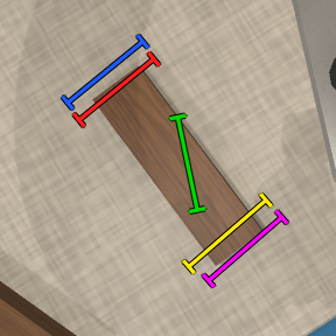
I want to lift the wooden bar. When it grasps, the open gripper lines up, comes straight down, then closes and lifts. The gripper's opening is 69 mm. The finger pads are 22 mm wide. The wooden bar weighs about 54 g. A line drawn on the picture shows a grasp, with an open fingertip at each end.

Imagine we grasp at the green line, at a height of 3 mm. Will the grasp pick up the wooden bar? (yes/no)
no
